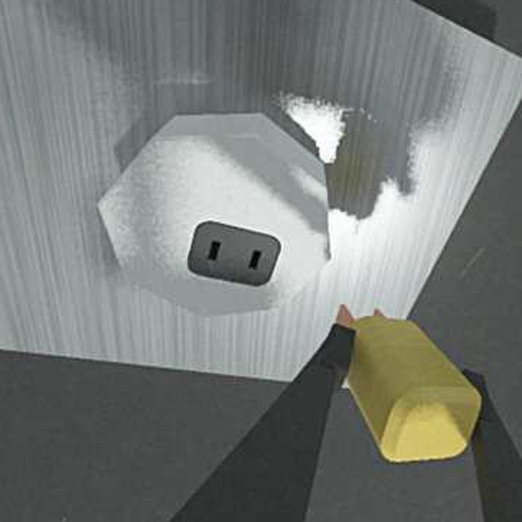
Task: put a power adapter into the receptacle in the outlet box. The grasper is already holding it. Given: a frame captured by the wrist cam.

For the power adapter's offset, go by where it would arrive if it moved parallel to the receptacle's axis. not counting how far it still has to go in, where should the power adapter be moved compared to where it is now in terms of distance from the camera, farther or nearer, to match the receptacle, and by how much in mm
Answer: nearer, 15.7 mm
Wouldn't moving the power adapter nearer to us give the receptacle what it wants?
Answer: Yes
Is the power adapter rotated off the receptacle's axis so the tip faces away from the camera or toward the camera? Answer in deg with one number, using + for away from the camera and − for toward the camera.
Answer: 13
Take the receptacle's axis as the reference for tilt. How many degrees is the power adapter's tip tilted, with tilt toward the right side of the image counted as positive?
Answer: -11°
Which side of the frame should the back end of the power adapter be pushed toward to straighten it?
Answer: Left
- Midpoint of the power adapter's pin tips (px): (357, 314)
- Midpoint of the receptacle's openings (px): (234, 255)
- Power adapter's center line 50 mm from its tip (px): (425, 411)
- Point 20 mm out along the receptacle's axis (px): (224, 293)
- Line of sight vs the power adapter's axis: 33°
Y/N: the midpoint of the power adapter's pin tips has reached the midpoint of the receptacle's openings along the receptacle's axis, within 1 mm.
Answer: No
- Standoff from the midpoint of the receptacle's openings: 0.0132 m
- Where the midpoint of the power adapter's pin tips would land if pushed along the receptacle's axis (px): (352, 290)
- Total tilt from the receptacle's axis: 17°
